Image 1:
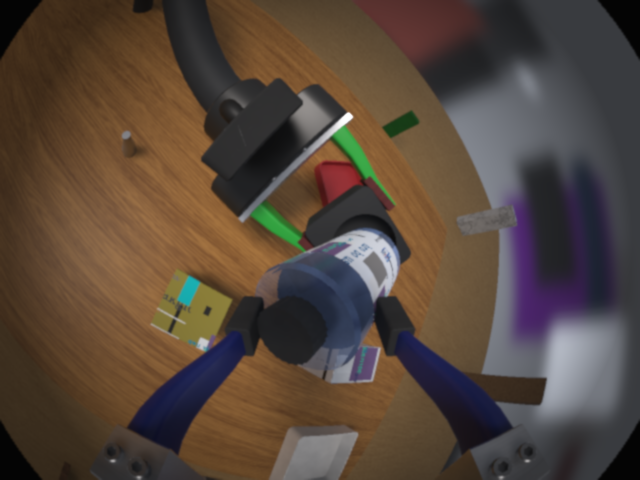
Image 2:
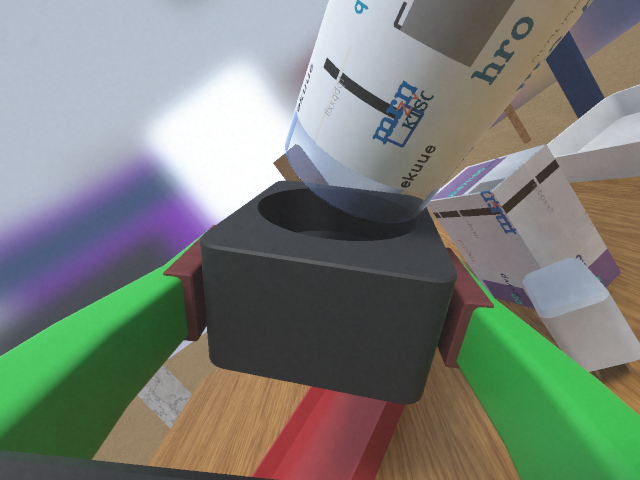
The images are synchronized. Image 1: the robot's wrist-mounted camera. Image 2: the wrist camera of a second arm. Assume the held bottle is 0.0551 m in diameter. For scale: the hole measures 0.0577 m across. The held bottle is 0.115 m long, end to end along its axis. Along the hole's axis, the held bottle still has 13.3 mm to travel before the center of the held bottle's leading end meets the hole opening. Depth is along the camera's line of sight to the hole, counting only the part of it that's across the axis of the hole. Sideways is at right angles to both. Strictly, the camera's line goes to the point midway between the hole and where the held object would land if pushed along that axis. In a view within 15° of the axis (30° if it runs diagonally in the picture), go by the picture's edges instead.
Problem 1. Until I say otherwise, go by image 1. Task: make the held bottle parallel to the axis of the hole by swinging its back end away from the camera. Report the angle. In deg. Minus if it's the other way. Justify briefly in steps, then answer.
Leading end at (367, 261)
50 mm back along its center line: (344, 282)
If it were straight, that would be at (382, 290)
The difference has a component of 20.3 px towards the camera
At about 1.39 px/mm, that's 20.3 / 1.39 = 14.6 mm
Its back end leans asin(14.6 / 50) = 17° that way, so its leading end points away from the camera
Answer: 17
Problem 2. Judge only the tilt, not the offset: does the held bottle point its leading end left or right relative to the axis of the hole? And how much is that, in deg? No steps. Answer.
21° right
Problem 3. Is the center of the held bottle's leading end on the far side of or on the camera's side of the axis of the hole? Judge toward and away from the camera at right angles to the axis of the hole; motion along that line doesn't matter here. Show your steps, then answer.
Image 1: leading end at (367, 261), hole at (364, 247)
Image 2: leading end at (356, 170), hole at (337, 208)
Let g be the gap along the axis, d the offset away from image 1's camera, and s the offset to the right in image 1
s ≈ -4.1 mm
In image 1 it looks 10.8 mm out along the axis: 0.36 g + 0.93 d + 0.03 s = 10.8
In image 2 it looks 14.4 mm out along the axis: 0.95 g + 0.3 d + 0.06 s = 14.4
Solving: g = 13.3 mm, d = 6.6 mm
Answer: far side
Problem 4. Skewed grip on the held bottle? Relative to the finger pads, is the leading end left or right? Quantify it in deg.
28° right
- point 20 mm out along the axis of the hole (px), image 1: (369, 254)
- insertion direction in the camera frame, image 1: [0.00, -0.28, 0.96]
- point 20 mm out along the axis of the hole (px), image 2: (343, 153)
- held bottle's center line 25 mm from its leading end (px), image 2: (390, 107)
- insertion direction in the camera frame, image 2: [-0.08, 0.91, 0.40]
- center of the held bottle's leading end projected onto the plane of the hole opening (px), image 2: (351, 205)
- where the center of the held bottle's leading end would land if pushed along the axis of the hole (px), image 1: (364, 255)
